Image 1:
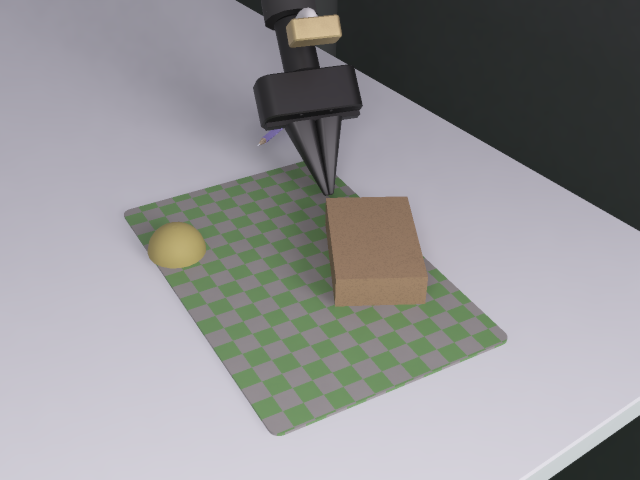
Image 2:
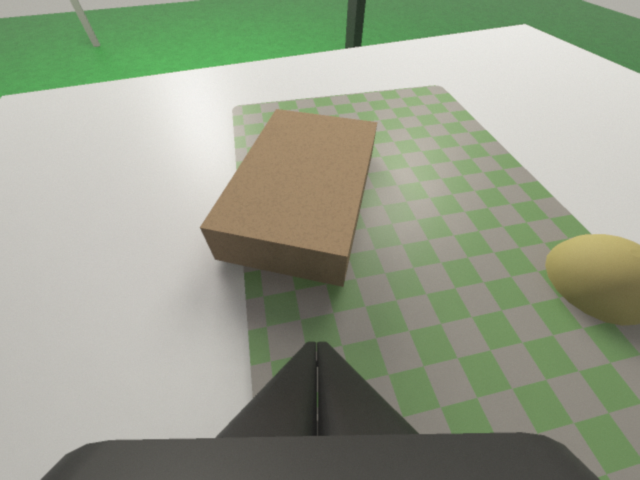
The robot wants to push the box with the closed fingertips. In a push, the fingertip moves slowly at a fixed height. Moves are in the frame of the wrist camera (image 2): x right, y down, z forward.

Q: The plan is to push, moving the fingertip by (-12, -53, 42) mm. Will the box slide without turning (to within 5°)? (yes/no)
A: yes

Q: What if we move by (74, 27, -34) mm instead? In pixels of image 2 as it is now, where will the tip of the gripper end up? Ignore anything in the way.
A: (503, 443)

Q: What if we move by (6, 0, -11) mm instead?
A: (328, 353)
